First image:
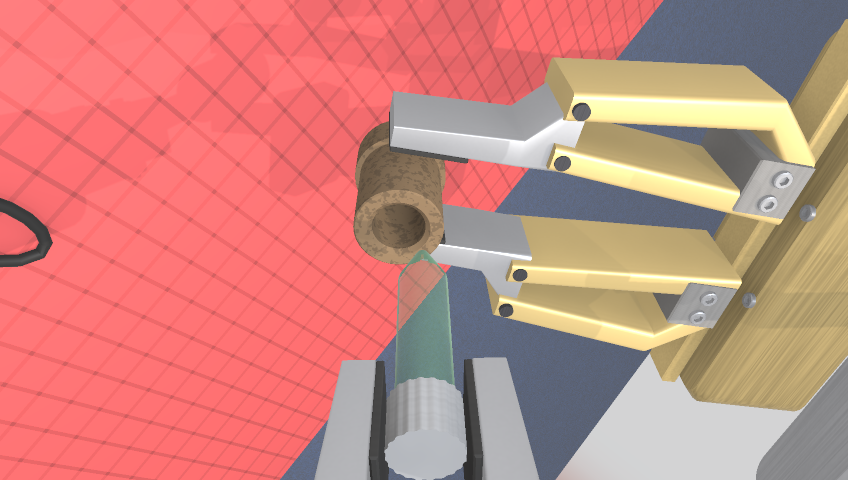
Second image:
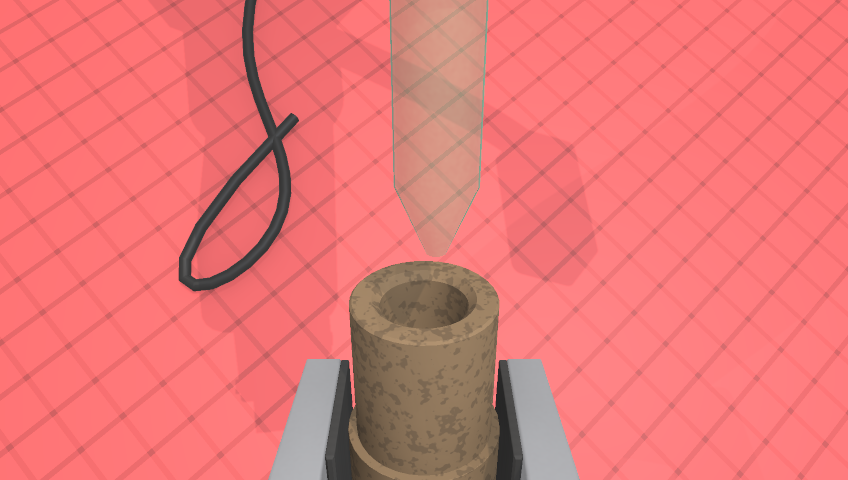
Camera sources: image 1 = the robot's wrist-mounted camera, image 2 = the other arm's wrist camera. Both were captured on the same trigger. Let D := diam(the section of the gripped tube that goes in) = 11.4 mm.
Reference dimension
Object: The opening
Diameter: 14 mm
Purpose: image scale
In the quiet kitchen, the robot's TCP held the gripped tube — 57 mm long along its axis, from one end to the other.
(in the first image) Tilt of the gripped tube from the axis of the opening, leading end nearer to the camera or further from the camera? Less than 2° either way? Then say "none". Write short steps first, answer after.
Leading end at (422, 254)
50 mm back along its center line: (425, 422)
If it were straight, that would be at (425, 422)
The difference has a component of 0.0 px nearer to the camera
At about 3.59 px/mm, that's 0.0 / 3.59 = 0.0 mm
Its tail end leans asin(0.0 / 50) = 0° that way
Final answer: none
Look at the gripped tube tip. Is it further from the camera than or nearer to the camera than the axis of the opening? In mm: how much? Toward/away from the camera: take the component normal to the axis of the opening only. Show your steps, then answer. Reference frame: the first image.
The first image: leading end at (422, 254), opening at (398, 229)
The second image: leading end at (435, 252), opening at (424, 297)
Let g be the gap along the axis, d the offset away from the first image's camera, and s the offset to the right in the first image
s ≈ 6.0 mm
In the first image it looks 5.9 mm out along the axis: 0.57 g + 0.82 d - 0.03 s = 5.9
In the second image it looks 6.3 mm out along the axis: 0.84 g - 0.1 d - 0.54 s = 6.3
Solving: g = 11.3 mm, d = -0.4 mm
Final answer: nearer, 0.4 mm
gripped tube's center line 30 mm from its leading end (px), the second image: (438, 28)
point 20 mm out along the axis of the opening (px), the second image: (424, 178)
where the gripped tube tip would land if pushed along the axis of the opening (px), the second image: (435, 318)
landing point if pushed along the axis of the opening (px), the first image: (421, 228)
